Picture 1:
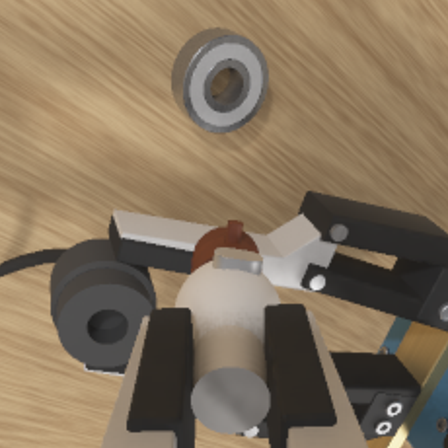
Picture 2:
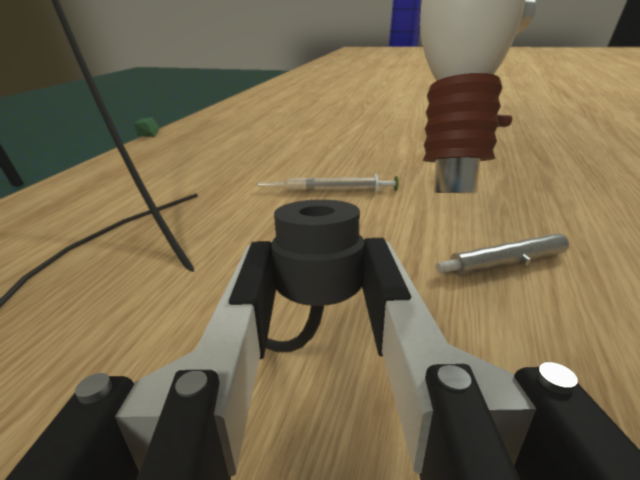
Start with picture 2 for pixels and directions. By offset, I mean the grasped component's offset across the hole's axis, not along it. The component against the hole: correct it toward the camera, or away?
away
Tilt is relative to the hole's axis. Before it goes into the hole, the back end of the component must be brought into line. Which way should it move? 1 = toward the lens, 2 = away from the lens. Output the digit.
1
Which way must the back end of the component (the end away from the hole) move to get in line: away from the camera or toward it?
Toward it
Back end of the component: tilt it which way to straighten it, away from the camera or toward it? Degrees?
Toward the camera, 14.1°
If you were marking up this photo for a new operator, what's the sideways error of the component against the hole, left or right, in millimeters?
Right, 33.6 mm
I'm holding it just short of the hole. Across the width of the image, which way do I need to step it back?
To the left.
